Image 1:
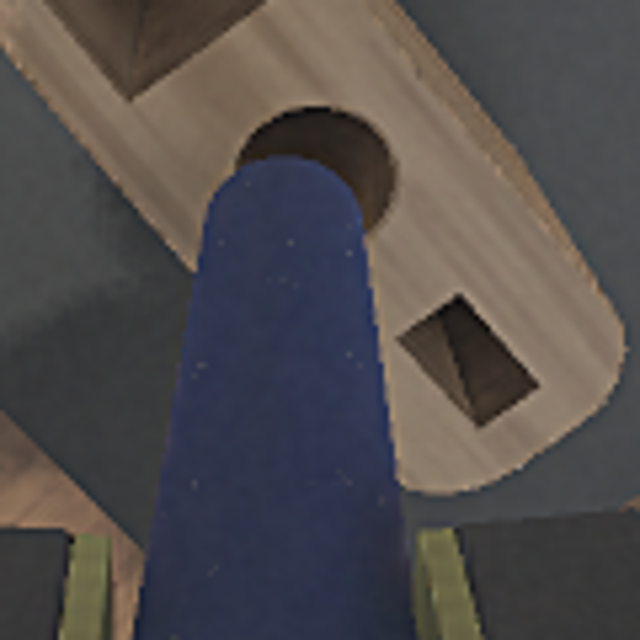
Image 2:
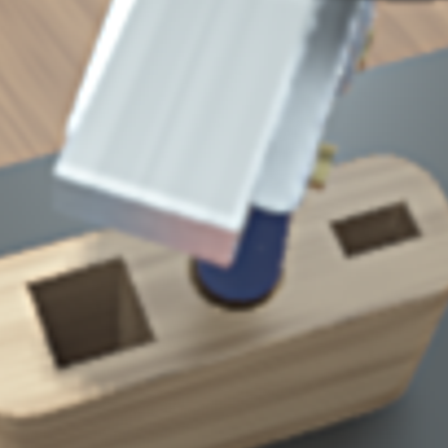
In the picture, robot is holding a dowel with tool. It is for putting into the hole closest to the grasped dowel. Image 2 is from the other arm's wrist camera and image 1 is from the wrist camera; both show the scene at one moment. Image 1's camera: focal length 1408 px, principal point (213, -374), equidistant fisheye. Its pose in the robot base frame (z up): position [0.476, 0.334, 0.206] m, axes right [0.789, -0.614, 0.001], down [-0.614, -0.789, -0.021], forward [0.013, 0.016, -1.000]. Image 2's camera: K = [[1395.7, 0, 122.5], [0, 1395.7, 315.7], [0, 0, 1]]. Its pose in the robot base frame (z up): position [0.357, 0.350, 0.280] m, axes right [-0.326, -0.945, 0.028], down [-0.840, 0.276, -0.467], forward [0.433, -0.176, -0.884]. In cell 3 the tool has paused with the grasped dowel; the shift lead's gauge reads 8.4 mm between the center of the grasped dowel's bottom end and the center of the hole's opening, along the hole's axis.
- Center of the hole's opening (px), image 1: (314, 184)
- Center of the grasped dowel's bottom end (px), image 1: (283, 229)
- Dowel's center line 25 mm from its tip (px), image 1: (281, 359)
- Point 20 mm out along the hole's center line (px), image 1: (331, 277)
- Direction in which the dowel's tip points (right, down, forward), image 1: [0.05, 0.06, 1.00]
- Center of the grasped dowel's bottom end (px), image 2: (240, 260)
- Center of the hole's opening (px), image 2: (235, 269)
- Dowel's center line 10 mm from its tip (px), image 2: (243, 229)
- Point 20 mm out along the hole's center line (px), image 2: (249, 202)
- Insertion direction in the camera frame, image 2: [-0.03, 0.47, 0.88]
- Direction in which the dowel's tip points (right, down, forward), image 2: [0.02, 0.43, 0.90]
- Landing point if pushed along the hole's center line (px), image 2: (234, 287)
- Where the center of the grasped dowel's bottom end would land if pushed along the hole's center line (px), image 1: (278, 193)
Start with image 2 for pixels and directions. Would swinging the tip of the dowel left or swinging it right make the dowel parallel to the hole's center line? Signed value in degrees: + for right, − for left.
-2
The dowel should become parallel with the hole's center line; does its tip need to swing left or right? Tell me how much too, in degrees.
2 deg left
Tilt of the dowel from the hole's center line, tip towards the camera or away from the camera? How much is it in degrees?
3 deg away
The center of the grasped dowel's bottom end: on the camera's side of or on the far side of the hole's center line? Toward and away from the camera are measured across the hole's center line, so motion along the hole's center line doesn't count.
Camera's side
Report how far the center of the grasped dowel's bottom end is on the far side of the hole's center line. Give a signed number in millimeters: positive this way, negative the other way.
-3.2
